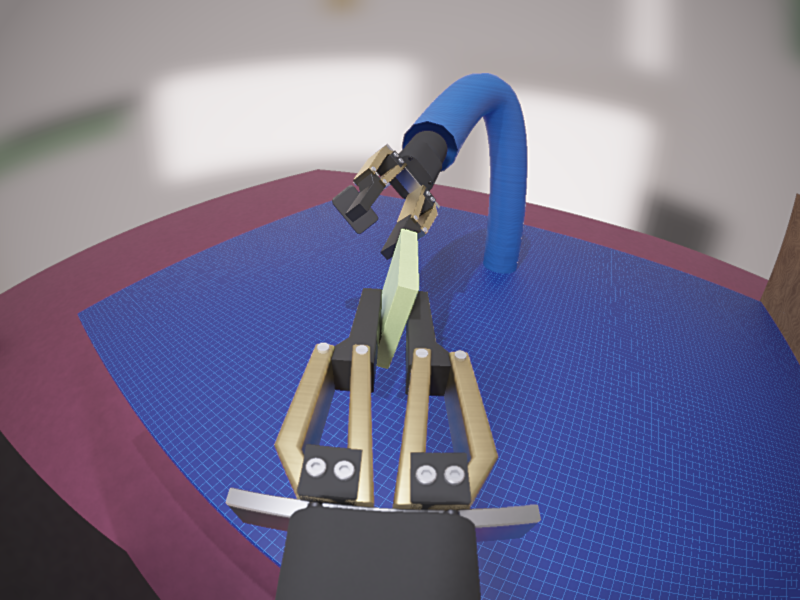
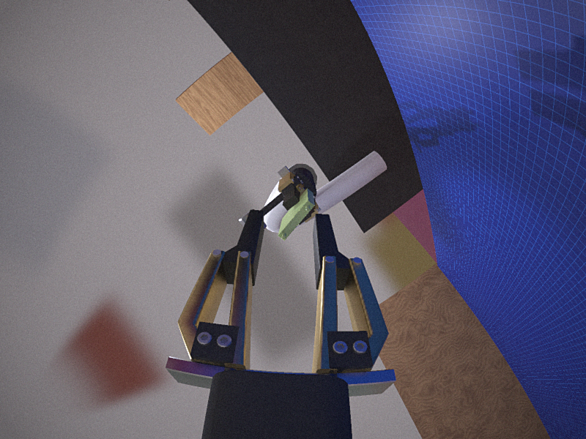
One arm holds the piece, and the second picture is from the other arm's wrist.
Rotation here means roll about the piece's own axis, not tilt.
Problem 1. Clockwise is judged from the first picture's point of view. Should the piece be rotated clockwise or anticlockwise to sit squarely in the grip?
Anticlockwise

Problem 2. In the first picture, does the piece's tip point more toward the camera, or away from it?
Away

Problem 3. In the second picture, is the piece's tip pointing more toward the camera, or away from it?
Toward
